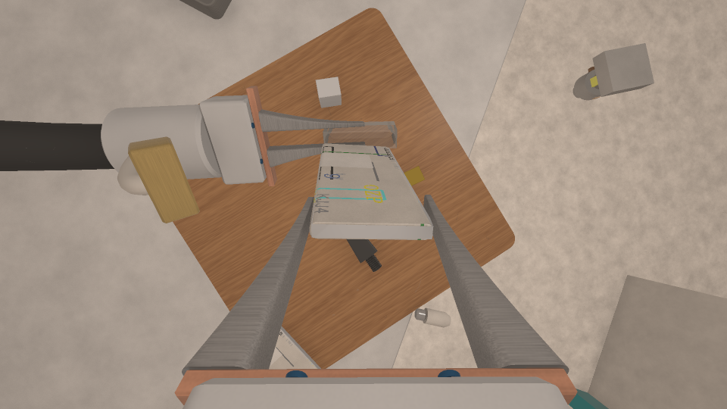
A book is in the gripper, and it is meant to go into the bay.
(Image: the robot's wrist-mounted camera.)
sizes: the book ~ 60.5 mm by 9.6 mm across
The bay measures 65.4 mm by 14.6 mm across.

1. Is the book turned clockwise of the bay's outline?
Yes.
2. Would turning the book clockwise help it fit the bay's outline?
No.
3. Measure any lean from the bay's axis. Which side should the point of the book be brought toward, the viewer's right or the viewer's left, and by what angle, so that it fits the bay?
The viewer's right, 5°
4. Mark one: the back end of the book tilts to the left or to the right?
right
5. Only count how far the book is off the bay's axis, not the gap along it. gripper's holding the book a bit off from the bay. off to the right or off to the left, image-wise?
to the left
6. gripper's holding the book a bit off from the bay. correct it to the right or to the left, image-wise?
to the right
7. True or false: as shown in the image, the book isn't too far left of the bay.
False
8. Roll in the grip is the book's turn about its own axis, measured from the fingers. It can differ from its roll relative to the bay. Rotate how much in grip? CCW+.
+6°
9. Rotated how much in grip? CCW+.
-6°
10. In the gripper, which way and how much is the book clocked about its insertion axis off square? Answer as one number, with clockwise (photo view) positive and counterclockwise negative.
6°
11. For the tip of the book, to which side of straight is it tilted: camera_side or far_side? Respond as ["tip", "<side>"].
["tip", "far_side"]
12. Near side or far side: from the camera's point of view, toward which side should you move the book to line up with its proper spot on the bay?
Near side
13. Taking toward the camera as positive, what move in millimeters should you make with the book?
5.9 mm
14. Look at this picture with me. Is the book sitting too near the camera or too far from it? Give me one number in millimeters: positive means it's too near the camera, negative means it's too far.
-5.9 mm
